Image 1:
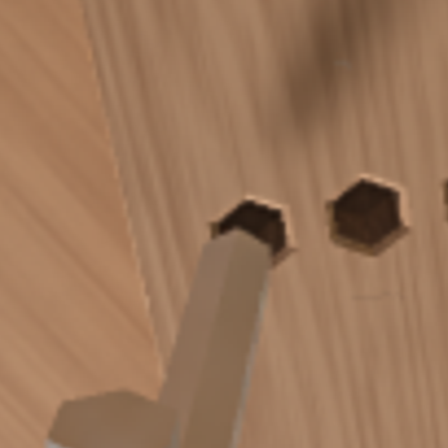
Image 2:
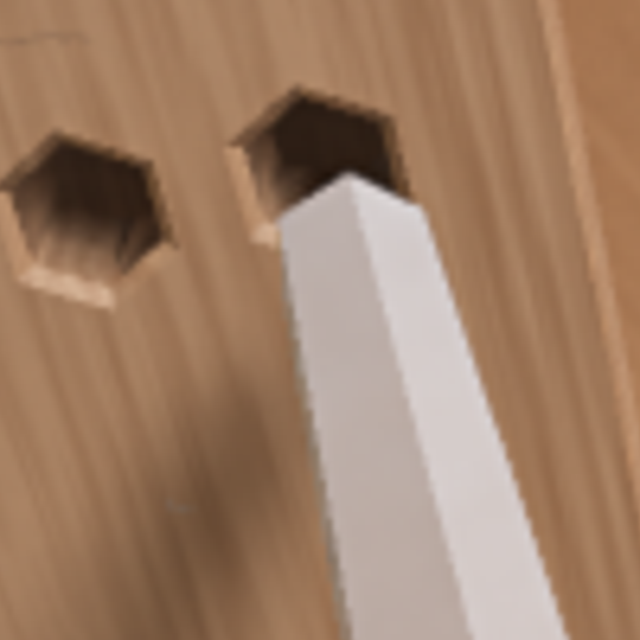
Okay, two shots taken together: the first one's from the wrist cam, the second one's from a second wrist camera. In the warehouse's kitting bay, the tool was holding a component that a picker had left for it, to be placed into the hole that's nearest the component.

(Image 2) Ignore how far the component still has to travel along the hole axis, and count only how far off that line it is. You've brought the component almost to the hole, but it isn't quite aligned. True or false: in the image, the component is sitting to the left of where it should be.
False
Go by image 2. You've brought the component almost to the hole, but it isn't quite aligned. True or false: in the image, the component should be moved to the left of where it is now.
True
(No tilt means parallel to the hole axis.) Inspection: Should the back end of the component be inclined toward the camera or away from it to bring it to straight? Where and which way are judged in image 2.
The back end should be inclined 4° away from the camera.
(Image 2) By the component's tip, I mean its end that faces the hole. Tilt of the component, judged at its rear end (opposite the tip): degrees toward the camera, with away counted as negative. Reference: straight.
4°
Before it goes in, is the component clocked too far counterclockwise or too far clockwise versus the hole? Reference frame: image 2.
clockwise
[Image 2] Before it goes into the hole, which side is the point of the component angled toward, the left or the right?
It's angled toward the left.
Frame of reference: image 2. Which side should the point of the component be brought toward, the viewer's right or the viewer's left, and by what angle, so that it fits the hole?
The viewer's right, 8°
